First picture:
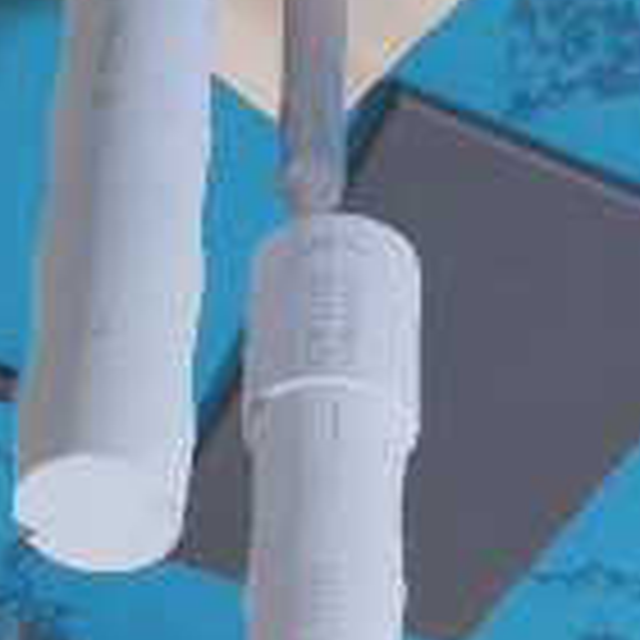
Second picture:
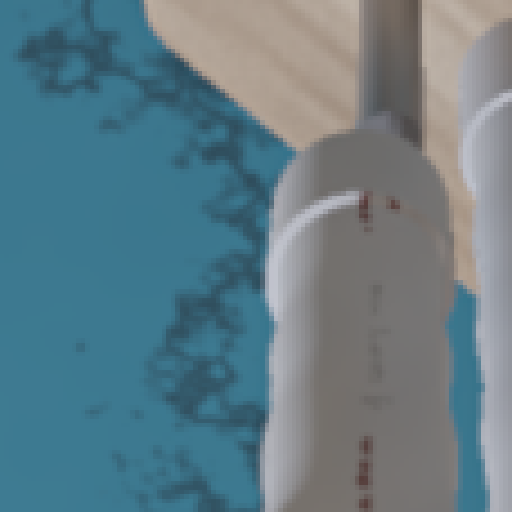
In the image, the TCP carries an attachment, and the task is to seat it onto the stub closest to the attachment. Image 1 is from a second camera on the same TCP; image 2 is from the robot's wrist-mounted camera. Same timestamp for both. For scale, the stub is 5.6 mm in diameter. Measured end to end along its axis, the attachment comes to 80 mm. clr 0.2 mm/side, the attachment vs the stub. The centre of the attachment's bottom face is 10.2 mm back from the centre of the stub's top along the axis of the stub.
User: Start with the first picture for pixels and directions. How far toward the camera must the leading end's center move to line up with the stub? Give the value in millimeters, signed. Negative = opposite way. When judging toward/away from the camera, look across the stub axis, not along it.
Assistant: -1
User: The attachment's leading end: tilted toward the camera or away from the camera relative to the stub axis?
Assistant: toward
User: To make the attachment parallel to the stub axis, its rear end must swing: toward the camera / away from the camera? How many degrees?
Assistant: 10° toward
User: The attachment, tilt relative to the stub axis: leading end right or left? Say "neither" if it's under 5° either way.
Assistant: neither
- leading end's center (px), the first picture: (334, 271)
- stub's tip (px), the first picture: (310, 188)
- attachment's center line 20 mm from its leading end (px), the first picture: (327, 493)
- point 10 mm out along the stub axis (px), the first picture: (308, 276)
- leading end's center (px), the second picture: (361, 213)
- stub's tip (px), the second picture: (389, 143)
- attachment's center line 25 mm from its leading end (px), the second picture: (361, 341)
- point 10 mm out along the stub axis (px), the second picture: (389, 205)
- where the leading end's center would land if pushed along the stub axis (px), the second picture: (363, 149)
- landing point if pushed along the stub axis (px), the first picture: (336, 181)
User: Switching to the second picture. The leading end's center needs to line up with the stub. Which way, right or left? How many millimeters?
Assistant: 2 mm right
